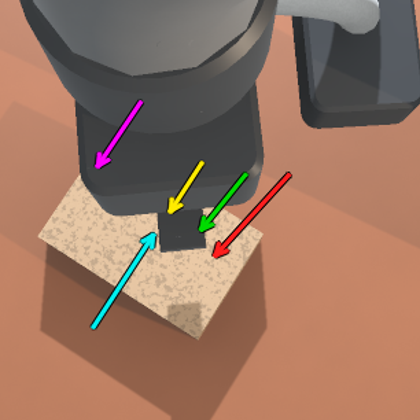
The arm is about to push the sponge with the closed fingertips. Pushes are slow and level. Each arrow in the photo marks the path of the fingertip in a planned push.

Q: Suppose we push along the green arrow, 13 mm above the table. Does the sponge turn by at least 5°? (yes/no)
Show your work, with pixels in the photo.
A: The push goes from [245, 174] to [201, 229].
In the photo, it goes mostly down.
The center of mass is at [152, 238].
The push's line passes right of the center of mass.
Pushing down, right of the center of mass, turns it clockwise.
Answer: yes
